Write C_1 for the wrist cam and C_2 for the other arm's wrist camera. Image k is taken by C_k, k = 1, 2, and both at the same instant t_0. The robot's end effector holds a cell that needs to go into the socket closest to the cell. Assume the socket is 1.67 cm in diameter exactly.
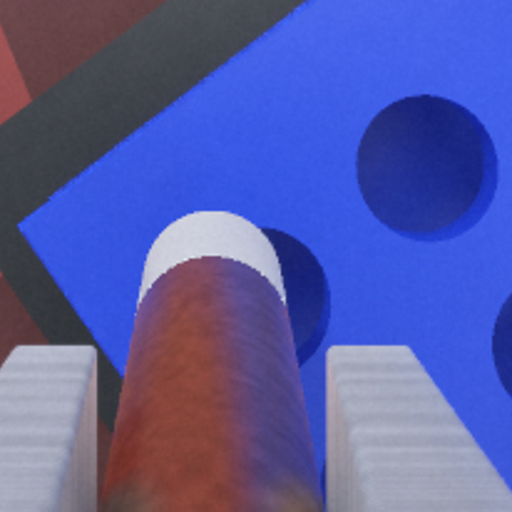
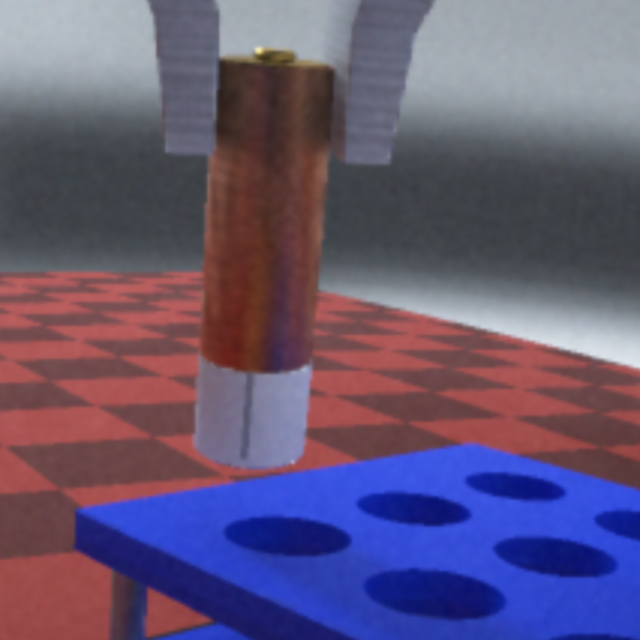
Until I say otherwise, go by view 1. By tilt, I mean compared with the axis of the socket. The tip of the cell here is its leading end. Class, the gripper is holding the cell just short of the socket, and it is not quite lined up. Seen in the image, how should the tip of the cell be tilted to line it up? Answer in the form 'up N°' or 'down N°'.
down 9°

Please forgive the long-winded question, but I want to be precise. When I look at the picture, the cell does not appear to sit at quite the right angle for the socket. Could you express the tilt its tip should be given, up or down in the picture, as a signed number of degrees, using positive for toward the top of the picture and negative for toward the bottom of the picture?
-9°

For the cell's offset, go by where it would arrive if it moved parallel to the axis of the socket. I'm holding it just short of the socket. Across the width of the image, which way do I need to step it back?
To the right.

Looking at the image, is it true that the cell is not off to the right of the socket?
Yes

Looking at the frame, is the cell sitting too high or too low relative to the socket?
Too high

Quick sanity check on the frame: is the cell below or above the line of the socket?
Above
